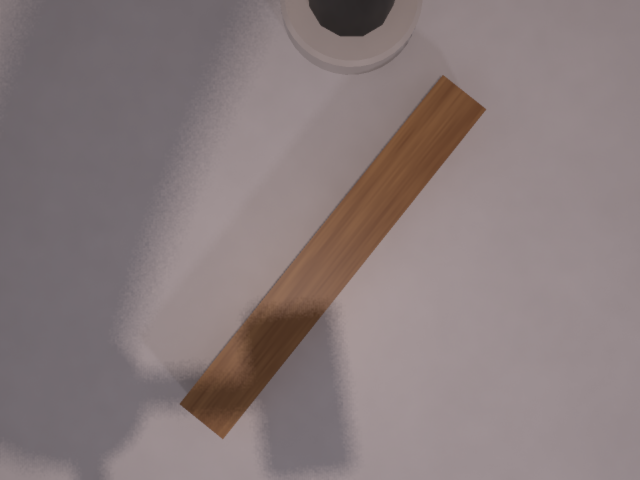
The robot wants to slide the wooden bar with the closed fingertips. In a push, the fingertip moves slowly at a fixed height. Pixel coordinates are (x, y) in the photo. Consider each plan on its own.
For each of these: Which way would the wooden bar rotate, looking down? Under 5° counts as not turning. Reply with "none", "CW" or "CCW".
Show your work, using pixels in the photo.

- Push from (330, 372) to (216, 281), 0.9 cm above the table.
Center of mass: (333, 255)
Looking along the push, its line passes 5.9 cm left of the center of mass.
Pushing on the left turns it clockwise.
Answer: CW

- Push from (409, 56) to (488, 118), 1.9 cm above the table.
Center of mass: (333, 255)
Looking along the push, its line passes 12.7 cm left of the center of mass.
Pushing on the left turns it clockwise.
Answer: CW

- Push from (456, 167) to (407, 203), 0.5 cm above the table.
Center of mass: (333, 255)
Looking along the push, its line passes 0.1 cm left of the center of mass.
That leaves almost no lever to turn it.
Answer: none
